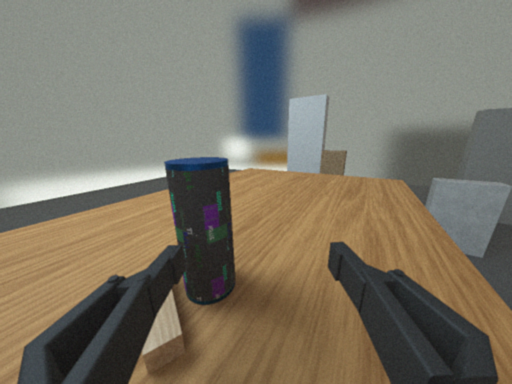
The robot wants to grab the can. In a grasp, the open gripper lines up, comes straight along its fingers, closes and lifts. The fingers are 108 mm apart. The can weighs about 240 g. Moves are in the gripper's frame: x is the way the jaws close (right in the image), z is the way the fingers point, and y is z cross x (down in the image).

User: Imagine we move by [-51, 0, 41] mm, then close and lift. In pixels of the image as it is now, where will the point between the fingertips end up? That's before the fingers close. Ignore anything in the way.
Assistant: [203, 230]

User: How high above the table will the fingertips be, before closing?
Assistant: 67 mm

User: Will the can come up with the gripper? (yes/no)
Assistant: yes

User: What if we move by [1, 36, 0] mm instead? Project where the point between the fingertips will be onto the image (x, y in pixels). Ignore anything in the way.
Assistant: [258, 294]

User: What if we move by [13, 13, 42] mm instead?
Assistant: [269, 240]
